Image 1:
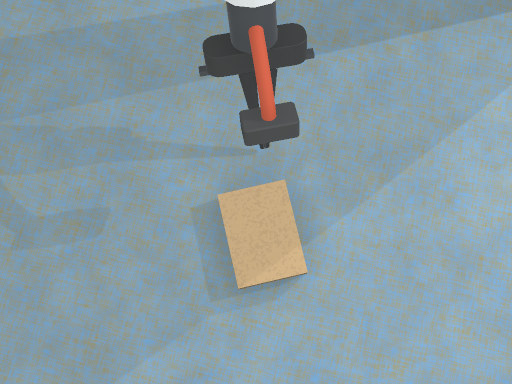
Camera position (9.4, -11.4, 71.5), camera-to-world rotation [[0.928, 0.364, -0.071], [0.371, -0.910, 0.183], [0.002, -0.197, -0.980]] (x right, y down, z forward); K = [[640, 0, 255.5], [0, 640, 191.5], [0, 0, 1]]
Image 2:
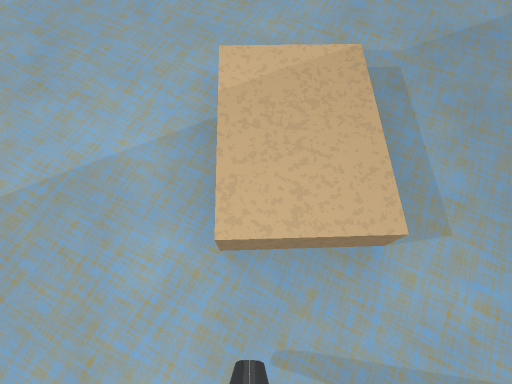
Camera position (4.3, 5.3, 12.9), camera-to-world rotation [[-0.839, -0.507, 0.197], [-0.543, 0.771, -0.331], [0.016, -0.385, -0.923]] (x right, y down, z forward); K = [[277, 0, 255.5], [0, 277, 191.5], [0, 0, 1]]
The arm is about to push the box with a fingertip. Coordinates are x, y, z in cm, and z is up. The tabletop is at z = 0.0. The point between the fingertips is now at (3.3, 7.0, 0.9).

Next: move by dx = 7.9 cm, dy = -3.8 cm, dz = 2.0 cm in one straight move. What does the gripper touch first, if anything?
Nothing

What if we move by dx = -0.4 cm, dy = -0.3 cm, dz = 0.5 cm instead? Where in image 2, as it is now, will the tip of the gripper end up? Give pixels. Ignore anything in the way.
(264, 367)

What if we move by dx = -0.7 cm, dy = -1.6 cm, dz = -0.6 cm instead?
(285, 334)
